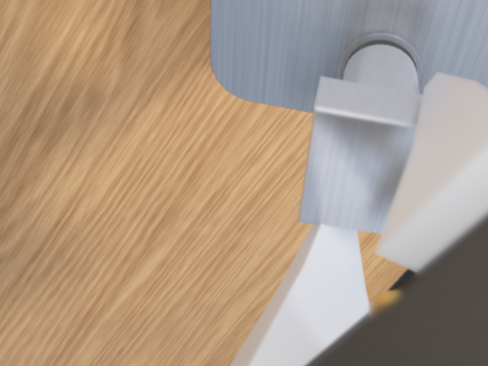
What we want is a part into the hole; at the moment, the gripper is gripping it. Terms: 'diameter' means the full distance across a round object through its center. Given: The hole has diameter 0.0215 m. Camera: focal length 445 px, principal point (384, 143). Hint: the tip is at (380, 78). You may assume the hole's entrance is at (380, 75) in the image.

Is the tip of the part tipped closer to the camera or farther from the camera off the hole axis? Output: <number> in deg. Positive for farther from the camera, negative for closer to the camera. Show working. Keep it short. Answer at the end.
If it were straight, the part would be seen about 25° from end-on
It's seen about 29° from end-on
Its back end leans 29 - 25 = 4° farther from the camera, so its tip points closer to the camera
Answer: -4

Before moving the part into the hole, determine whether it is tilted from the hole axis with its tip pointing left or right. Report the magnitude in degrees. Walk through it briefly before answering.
Tip at (380, 78)
30 mm back along its center line: (380, 140)
If it were straight, that would be at (379, 132)
The difference has a component of 1.4 px right
At about 4.24 px/mm, that's 1.4 / 4.24 = 0.3 mm
Its back end leans asin(0.3 / 30) = 1° that way, so its tip points left
Answer: left, 1°

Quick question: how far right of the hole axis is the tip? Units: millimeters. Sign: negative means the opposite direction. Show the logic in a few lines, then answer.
Tip at (380, 78), hole at (380, 75)
Gap along the axis ≈ 2.0 mm
Pushed straight in, it lands at (380, 75)
Its miss has a component of 0.1 px left
Scale that way ≈ 3.39 px/mm
Offset = 0.1 / 3.39 = 0.0 mm
Answer: 0.0

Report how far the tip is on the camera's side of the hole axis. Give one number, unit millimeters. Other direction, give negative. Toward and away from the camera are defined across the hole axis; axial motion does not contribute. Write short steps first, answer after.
Tip at (380, 78), hole at (380, 75)
Gap along the axis ≈ 2.0 mm
Pushed straight in, it lands at (380, 75)
Its miss has a component of 0.4 px farther from the camera
Scale that way ≈ 3.13 px/mm
Offset = 0.4 / 3.13 = 0.1 mm
Answer: -0.1

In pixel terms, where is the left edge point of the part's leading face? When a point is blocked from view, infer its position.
(344, 77)

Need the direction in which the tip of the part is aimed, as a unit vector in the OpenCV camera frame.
[-0.01, -0.61, 0.79]

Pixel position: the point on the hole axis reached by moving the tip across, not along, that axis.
(380, 77)

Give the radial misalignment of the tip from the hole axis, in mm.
0.1 mm
